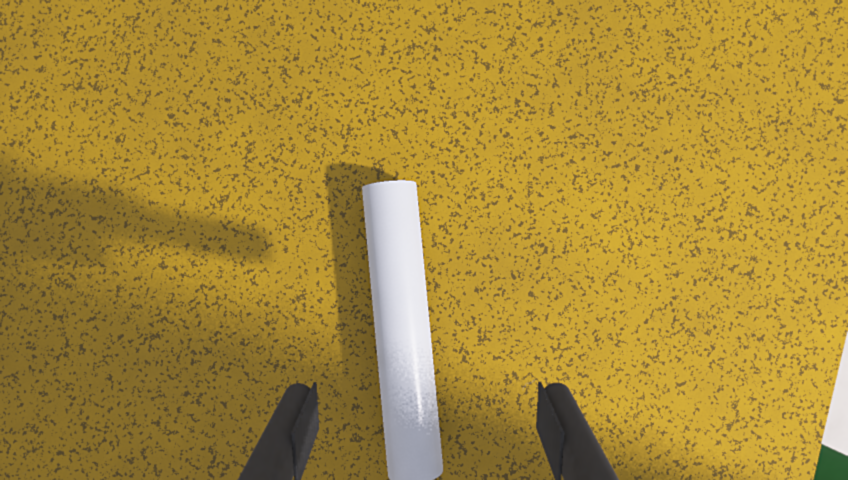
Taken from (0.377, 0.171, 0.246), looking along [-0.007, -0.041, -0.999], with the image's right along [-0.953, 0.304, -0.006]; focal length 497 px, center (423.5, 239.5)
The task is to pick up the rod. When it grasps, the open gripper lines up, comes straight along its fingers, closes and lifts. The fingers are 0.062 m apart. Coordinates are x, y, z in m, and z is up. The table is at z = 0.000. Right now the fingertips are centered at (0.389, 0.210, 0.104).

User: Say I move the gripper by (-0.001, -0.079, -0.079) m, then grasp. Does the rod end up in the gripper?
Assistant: No.
